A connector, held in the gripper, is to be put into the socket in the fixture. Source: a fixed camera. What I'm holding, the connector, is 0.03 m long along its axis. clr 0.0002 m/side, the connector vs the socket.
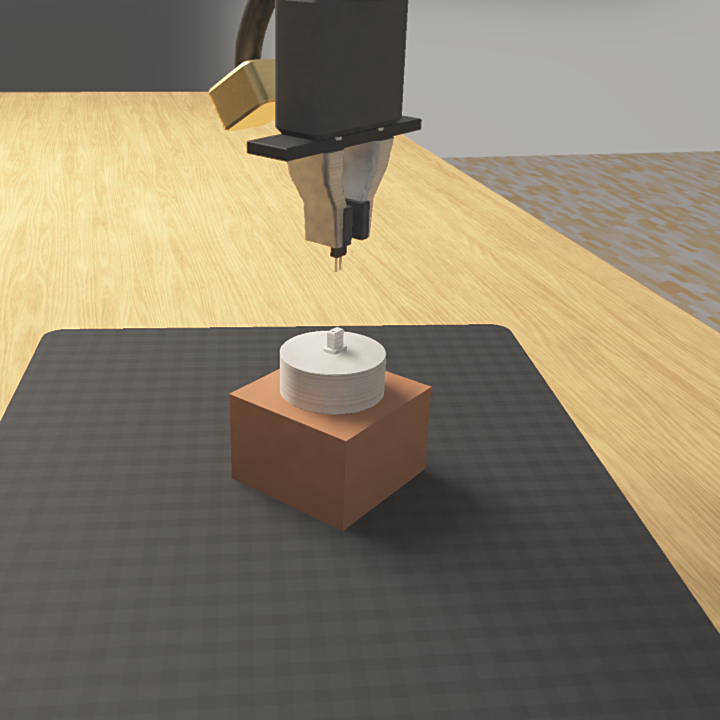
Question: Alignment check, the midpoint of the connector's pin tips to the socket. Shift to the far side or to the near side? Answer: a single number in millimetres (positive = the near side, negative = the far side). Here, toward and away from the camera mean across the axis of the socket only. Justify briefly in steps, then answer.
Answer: Leading end at (338, 271), socket at (335, 330)
Gap along the axis ≈ 32.9 mm
Pushed straight in, it lands at (336, 330)
Its miss has a component of 0.4 px to the far side
Scale that way ≈ 0.74 px/mm
Offset = 0.4 / 0.74 = 0.5 mm
=> +0.5

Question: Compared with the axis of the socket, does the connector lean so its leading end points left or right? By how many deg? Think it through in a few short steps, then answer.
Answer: Leading end at (338, 271)
10 mm back along its center line: (338, 252)
If it were straight, that would be at (338, 252)
The difference has a component of 0.0 px left
At about 1.96 px/mm, that's 0.0 / 1.96 = 0.0 mm
Its upper end leans asin(0.0 / 10) = 0° that way
=> 0 degrees
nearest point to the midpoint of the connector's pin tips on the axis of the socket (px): (337, 271)
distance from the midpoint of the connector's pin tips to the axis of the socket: 0.7 mm
